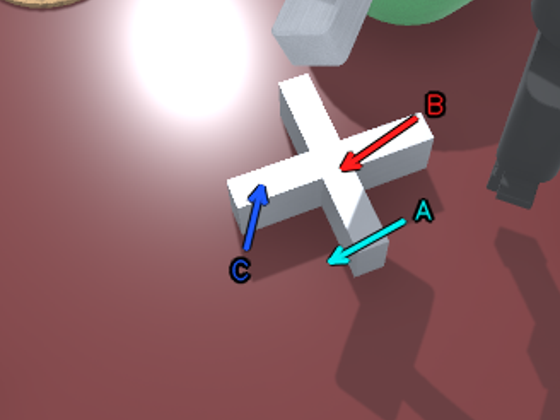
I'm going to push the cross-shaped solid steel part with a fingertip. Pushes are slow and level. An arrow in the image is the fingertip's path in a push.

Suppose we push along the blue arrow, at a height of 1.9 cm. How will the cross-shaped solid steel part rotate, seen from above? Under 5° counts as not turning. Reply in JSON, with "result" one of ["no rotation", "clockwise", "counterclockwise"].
{"result": "clockwise"}
